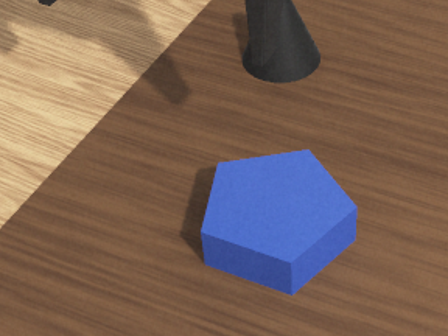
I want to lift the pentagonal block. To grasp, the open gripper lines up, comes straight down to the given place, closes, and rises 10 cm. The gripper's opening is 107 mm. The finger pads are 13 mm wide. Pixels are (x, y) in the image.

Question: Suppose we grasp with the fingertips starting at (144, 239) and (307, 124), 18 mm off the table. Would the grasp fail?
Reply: Yes.
